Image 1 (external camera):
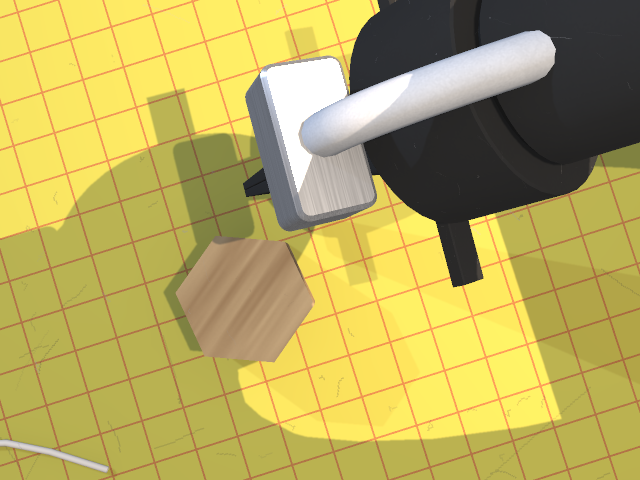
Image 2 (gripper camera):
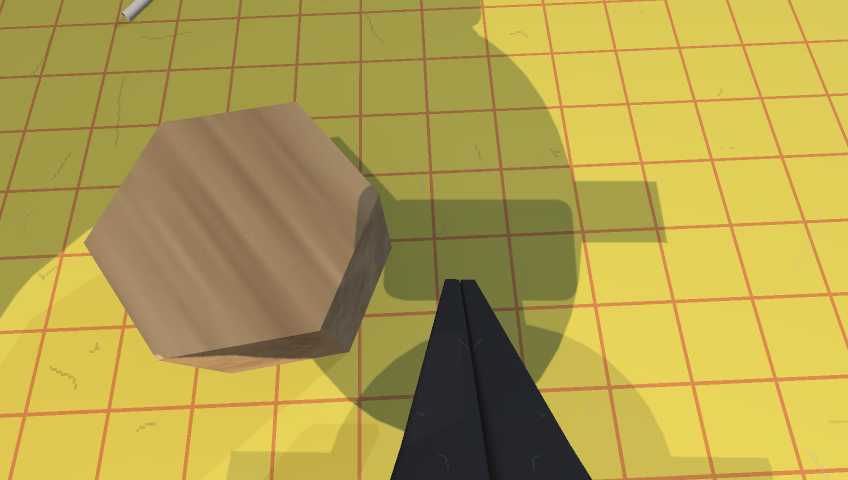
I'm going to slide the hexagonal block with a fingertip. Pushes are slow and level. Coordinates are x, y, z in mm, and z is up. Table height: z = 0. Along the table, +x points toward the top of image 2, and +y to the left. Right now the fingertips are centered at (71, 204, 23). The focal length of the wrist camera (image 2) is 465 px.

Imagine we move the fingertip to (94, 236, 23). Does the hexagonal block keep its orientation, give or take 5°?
No
